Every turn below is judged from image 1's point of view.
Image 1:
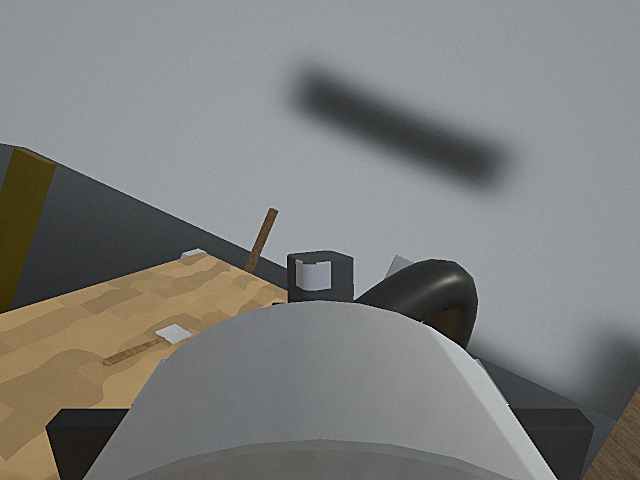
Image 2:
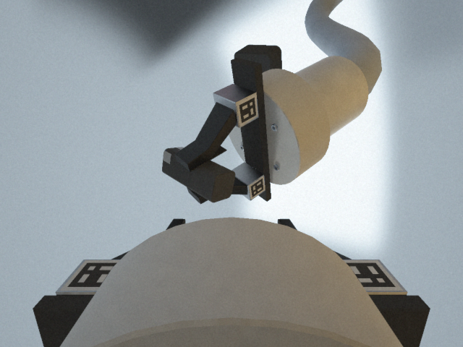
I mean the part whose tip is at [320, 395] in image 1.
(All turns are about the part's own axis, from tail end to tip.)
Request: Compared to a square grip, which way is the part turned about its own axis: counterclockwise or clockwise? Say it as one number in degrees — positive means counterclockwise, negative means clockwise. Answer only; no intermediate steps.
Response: +28
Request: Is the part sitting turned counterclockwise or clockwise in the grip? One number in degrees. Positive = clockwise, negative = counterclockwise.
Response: -28
